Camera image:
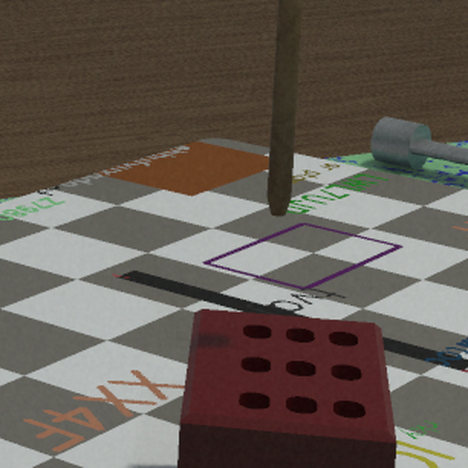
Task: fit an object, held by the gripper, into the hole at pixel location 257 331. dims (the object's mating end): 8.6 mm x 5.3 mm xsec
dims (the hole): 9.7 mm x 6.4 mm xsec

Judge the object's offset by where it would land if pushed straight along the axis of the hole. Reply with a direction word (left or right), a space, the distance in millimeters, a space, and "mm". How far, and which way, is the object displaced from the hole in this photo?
right 3 mm
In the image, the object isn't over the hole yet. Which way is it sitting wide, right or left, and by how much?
Right, 3 mm
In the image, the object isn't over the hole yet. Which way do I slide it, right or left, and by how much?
Left, 3 mm
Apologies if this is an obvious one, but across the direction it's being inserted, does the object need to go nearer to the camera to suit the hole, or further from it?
further
